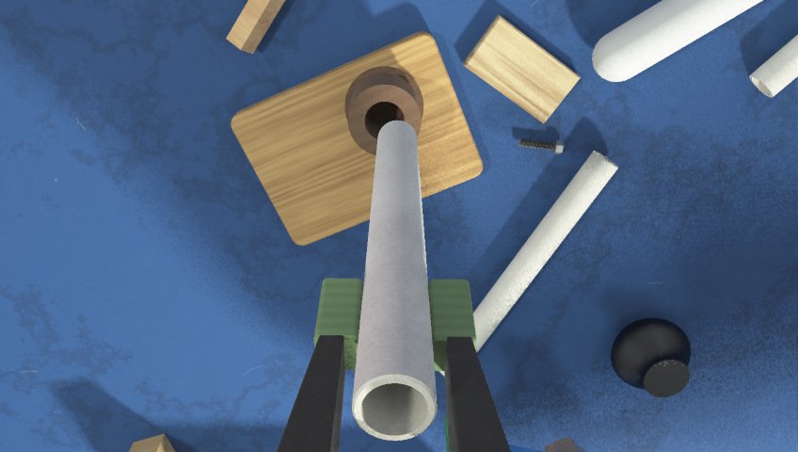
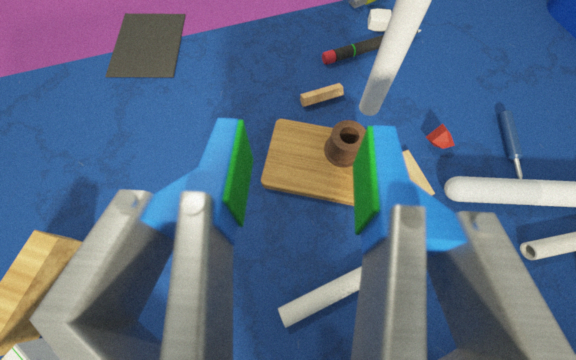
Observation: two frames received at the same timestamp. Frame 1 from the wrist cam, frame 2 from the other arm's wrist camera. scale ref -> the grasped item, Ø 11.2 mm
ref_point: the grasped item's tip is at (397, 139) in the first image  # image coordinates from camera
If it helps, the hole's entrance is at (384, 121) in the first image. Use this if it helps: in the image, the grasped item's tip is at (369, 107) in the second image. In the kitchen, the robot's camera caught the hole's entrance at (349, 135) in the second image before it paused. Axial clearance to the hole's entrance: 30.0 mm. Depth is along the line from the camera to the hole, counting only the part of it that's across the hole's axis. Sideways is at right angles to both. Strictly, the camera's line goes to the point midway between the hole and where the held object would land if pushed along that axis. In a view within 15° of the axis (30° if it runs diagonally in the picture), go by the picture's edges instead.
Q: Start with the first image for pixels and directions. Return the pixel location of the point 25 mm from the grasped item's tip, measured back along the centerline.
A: (397, 170)

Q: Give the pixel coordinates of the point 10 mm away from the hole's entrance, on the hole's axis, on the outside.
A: (384, 129)

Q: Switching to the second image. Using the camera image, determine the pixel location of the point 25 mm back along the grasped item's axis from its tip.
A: (382, 75)

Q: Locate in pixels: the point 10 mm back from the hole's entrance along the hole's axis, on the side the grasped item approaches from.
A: (353, 127)

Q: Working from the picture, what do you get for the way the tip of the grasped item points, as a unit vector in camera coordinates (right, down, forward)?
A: [0.03, 0.36, 0.93]

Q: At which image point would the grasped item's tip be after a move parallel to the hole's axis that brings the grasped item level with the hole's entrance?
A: (355, 135)

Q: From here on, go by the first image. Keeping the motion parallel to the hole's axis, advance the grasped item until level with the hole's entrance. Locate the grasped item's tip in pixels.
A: (395, 113)

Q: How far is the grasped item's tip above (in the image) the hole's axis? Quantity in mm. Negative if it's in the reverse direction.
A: 3

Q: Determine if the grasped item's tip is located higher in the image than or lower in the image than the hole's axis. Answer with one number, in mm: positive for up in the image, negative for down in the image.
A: 3

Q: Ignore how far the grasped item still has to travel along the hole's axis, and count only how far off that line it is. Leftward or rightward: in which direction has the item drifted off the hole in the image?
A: Rightward

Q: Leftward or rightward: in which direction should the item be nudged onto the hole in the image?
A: Leftward

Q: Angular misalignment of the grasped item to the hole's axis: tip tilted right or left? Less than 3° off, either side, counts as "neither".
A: neither

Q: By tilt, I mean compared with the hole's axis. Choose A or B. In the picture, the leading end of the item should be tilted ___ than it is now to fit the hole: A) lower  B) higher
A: A

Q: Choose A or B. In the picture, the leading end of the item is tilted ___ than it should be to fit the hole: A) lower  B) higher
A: B

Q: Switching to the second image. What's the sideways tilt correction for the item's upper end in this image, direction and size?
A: Right, 2°

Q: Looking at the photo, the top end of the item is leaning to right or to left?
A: left

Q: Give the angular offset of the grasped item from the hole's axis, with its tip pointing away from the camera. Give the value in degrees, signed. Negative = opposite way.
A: 2

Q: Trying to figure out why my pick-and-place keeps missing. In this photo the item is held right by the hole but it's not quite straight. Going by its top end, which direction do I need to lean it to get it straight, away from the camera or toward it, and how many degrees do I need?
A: Away from the camera, 2°
